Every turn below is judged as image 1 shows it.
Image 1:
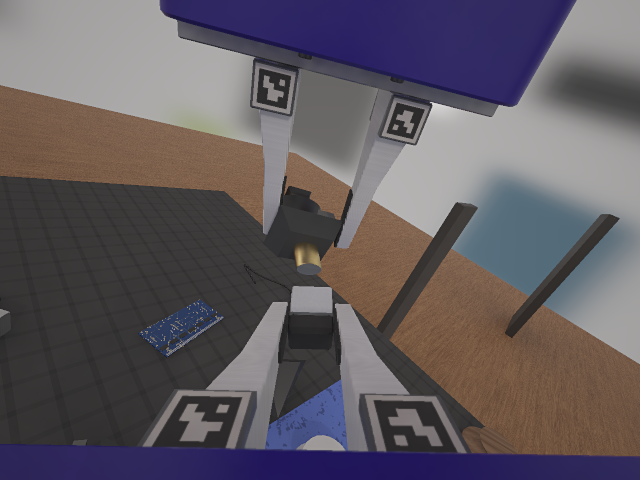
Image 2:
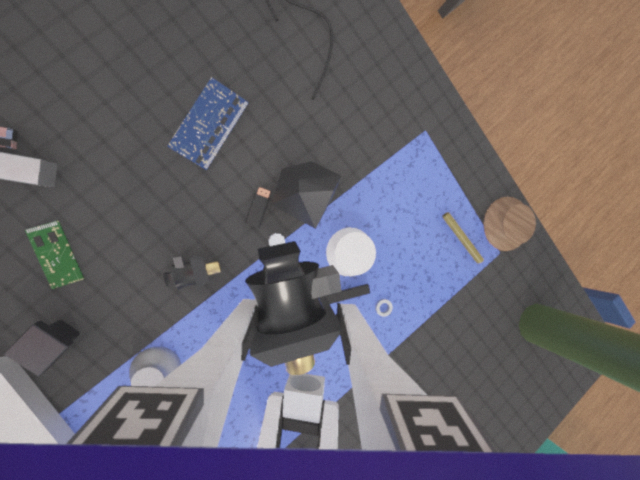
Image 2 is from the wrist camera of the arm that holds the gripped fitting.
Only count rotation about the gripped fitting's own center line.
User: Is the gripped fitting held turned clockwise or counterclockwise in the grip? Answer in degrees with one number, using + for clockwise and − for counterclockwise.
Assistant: 13.0
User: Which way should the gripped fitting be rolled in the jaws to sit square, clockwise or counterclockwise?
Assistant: counterclockwise
